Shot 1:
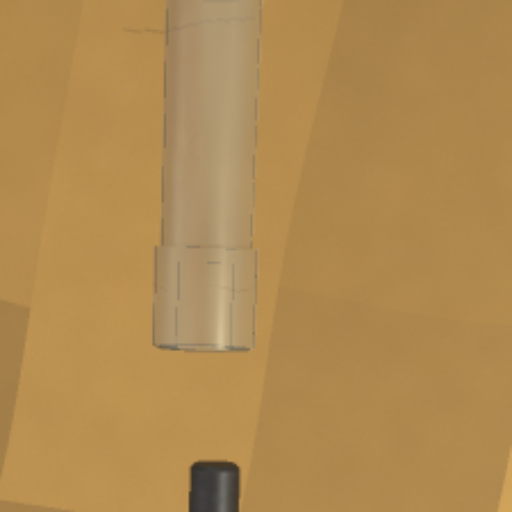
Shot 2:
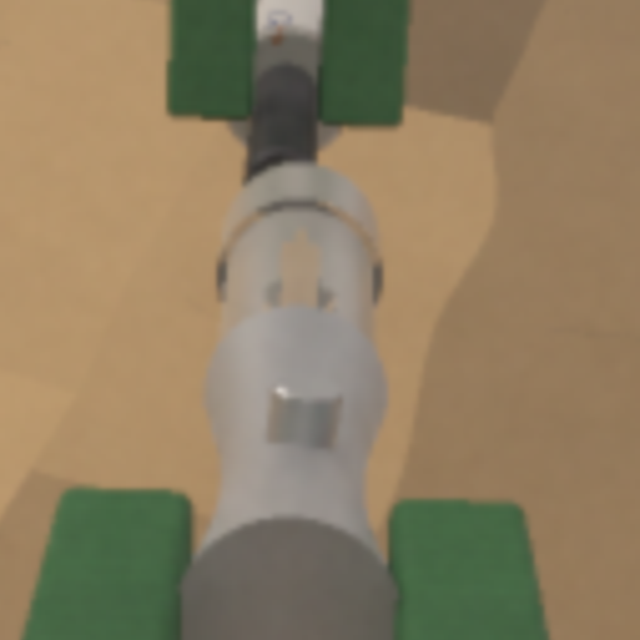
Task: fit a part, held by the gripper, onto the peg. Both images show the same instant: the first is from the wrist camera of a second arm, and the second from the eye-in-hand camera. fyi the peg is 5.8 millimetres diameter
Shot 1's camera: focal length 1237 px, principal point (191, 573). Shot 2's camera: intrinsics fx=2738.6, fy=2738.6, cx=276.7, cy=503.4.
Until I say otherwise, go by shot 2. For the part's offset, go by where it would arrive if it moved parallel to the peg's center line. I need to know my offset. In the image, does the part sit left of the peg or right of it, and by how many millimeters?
Right of it, 1.8 mm

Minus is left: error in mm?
1.8 mm

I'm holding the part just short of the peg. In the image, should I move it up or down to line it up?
up

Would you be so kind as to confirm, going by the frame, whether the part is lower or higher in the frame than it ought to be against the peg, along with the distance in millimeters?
Lower, 1.0 mm
